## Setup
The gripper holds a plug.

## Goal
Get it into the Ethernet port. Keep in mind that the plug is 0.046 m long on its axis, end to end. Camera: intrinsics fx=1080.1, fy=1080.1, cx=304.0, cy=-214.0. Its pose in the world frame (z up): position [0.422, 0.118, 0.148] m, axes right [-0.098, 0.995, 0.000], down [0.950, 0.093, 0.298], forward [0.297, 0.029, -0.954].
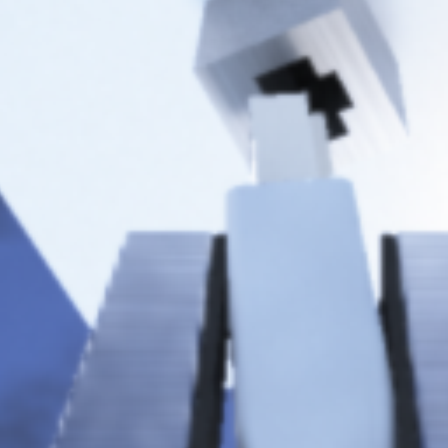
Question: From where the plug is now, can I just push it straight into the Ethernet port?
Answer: No. Tilt the plug's back end 6.3° to the left and 8.3° toward the viewer, pivoting on its tip. Twist it 25.5° anticlockwise, as seen from its back end. Move the plug 3 mm to the right. Then guide it straight in.

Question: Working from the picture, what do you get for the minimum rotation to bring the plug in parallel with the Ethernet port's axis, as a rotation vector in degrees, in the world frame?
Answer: [7, -8, 0]

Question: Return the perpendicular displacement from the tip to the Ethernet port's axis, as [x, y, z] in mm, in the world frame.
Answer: [-0.7, 2.9, 0.0]

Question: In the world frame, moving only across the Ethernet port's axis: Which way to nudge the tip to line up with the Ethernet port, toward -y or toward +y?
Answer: +y

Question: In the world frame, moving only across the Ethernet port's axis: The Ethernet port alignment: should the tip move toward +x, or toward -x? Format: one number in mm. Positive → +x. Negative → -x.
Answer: -1

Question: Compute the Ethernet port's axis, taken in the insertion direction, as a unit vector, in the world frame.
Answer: [0.00, 0.00, -1.00]

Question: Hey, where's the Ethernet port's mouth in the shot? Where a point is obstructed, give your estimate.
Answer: [302, 106]

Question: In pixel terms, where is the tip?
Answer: [277, 131]

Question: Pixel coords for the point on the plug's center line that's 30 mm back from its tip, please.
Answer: [304, 360]

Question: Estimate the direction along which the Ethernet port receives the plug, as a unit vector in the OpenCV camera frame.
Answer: [0.00, -0.30, 0.95]

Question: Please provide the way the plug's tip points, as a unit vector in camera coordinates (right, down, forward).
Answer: [-0.11, -0.43, 0.89]

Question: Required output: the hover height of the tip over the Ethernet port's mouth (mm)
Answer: 5 mm

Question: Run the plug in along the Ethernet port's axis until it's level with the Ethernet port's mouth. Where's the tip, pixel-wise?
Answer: [278, 108]
